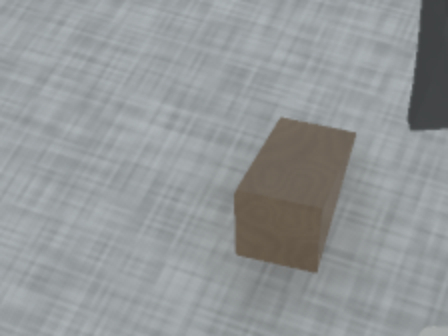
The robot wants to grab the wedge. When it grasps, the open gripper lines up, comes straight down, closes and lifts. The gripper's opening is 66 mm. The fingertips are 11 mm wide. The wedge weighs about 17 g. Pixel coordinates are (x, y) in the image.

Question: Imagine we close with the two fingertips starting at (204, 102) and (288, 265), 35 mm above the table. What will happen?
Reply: The fingers miss it, and close on air.
